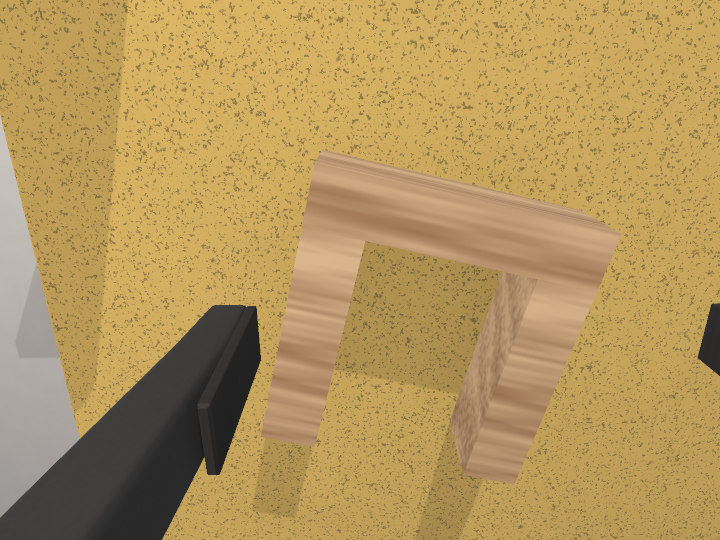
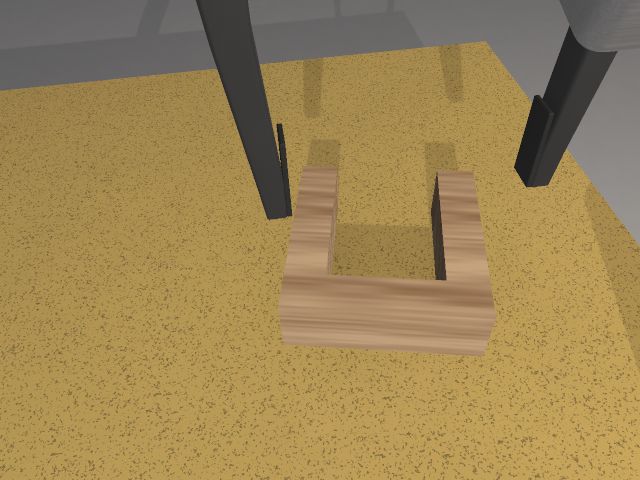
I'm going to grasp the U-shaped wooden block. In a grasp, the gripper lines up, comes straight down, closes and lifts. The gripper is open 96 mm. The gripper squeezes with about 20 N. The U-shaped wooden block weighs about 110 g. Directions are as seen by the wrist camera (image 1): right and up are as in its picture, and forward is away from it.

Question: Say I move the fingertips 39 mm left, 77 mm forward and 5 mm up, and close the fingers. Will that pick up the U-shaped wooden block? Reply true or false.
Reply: true

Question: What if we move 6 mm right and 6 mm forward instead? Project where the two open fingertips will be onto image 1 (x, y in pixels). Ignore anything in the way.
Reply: (292, 329) and (711, 327)

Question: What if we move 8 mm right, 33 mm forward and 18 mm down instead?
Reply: (309, 381) and (649, 379)

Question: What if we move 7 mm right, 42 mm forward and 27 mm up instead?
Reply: (310, 224) and (632, 222)
